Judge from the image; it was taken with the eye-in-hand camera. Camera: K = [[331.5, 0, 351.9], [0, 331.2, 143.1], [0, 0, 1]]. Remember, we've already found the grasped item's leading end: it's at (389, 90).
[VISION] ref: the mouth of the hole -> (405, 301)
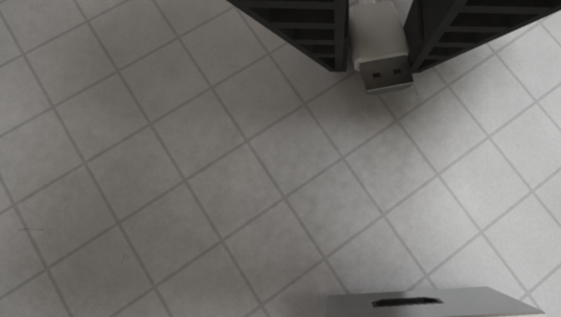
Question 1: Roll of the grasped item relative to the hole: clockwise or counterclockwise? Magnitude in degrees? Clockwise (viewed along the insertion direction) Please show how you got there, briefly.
Across its leading end, its midline runs from (365, 94) to (412, 85)
Matched to the hole, that would run from (365, 94) to (412, 85)
So it's rolled about 0°
Final answer: 0°
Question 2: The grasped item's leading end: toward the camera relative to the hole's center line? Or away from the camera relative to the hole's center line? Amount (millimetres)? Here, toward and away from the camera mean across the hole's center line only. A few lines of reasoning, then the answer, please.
Leading end at (389, 90), hole at (405, 301)
Gap along the axis ≈ 55.9 mm
Pushed straight in, it lands at (403, 297)
Its miss has a component of 4.2 px away from the camera
Scale that way ≈ 0.99 px/mm
Offset = 4.2 / 0.99 = 4.2 mm
Final answer: Away, 4.2 mm
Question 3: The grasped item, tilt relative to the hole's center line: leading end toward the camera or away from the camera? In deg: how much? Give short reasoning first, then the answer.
If it were straight, the grasped item would be seen about 111° from end-on
It's seen about 110° from end-on
Its back end leans 111 - 110 = 1° toward the camera, so its leading end points away from the camera
Final answer: Away, 1°
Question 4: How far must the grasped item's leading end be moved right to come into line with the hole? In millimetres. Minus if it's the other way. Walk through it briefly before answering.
Leading end at (389, 90), hole at (405, 301)
Gap along the axis ≈ 55.9 mm
Pushed straight in, it lands at (403, 297)
Its miss has a component of 1.7 px left
Scale that way ≈ 4.09 px/mm
Offset = 1.7 / 4.09 = 0.4 mm
Final answer: 0.4
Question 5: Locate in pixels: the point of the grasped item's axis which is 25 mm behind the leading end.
(370, 15)
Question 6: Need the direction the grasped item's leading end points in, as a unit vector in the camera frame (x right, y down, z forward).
[0.21, 0.95, -0.21]
